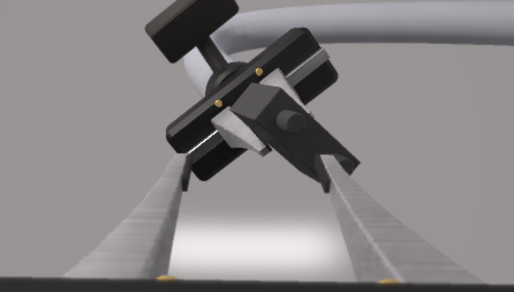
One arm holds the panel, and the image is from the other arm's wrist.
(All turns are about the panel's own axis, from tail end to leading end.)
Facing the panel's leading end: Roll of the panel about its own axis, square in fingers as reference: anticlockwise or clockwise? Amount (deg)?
11.1° anticlockwise
